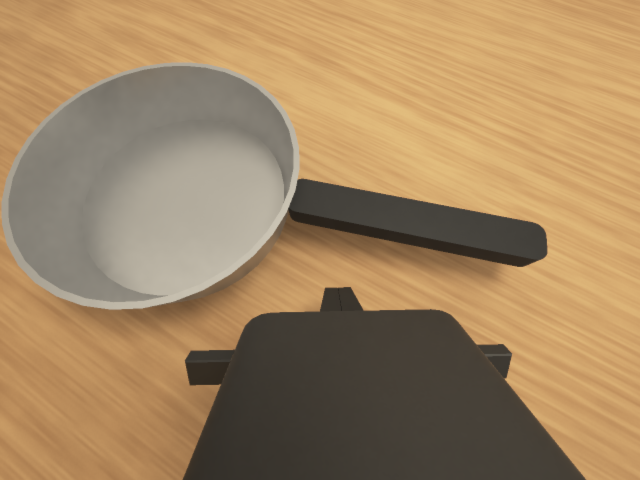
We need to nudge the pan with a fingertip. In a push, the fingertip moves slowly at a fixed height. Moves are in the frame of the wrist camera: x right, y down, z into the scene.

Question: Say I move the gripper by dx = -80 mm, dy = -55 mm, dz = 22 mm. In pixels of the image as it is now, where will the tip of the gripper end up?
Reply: (204, 196)

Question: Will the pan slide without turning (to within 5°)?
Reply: Yes.
